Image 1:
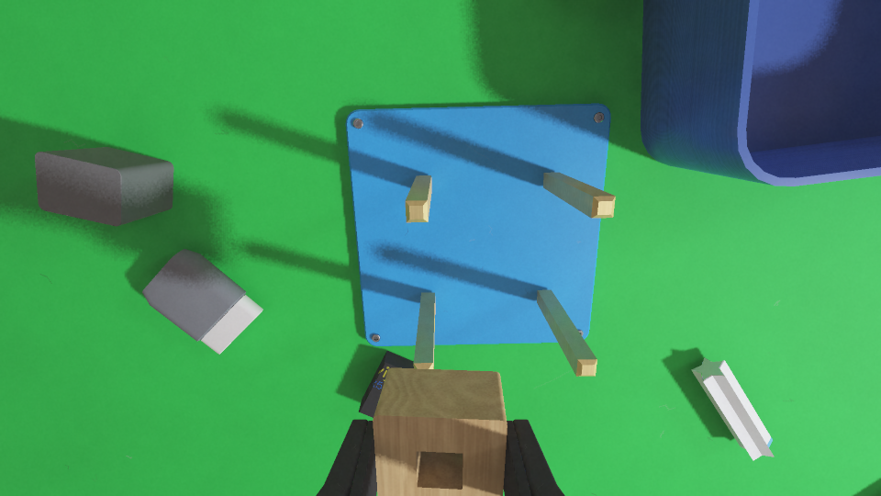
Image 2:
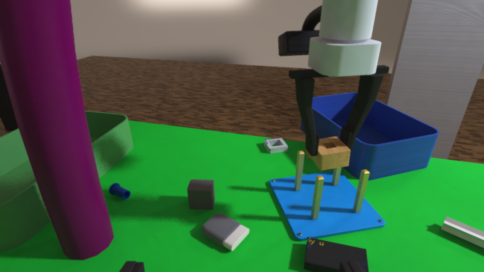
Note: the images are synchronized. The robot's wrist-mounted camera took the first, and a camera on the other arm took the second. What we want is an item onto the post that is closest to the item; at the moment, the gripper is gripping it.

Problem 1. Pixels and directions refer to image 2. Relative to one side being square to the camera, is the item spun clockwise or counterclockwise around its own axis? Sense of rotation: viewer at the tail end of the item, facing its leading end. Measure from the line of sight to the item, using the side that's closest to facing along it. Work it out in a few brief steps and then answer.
Across its leading end, its midline runs from [314, 162] to [341, 158]
Square to the camera, that would run from [313, 158] to [343, 162]
So it's rolled about 27° counterclockwise
=> Counterclockwise
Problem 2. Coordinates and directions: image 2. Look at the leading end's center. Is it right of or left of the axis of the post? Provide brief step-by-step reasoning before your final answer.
Leading end at [328, 160], post at [320, 176]
Gap along the axis ≈ 19.7 mm
Pushed straight on, it lands at [325, 175]
Its miss has a component of 5.4 px right
Scale that way ≈ 0.97 px/mm
Offset = 5.4 / 0.97 = 5.6 mm
=> Right
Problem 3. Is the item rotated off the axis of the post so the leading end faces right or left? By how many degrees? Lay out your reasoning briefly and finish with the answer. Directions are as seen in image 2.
Leading end at [328, 160]
10 mm back along its center line: [328, 152]
If it were straight, that would be at [329, 152]
The difference has a component of 0.5 px left
At about 1.01 px/mm, that's 0.5 / 1.01 = 0.5 mm
Its tail end leans asin(0.5 / 10) = 3° that way, so its leading end points right
=> Right, 3°
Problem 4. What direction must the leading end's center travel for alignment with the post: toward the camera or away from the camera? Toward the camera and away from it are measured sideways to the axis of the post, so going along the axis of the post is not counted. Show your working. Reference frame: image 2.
Image 2: leading end at [328, 160], post at [320, 176]
Image 1: leading end at [443, 415], post at [423, 373]
Let g be the gap along the axis, d the offset away from image 2's camera, and s the offset to the right in image 2
s ≈ 5.6 mm
In image 2 it looks 18.1 mm out along the axis: 0.83 g + 0.56 d - 0.01 s = 18.1
In image 1 it looks 10.9 mm out along the axis: 0.58 g - 0.74 d + 0.34 s = 10.9
Solving: g = 19.7 mm, d = 3.3 mm
=> Toward
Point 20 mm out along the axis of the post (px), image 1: [420, 416]
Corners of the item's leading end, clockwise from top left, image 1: [387, 366], [500, 370], [495, 460], [391, 455]
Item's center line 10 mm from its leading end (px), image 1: [441, 443]
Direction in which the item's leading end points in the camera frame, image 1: [0.06, -0.31, 0.95]
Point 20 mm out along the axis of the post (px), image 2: [322, 160]
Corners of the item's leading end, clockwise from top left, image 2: [308, 155], [335, 151], [349, 166], [320, 170]
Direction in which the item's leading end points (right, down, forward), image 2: [0.07, 0.88, 0.47]
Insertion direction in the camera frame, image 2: [0.01, 0.89, 0.46]
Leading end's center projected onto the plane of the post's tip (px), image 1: [443, 372]
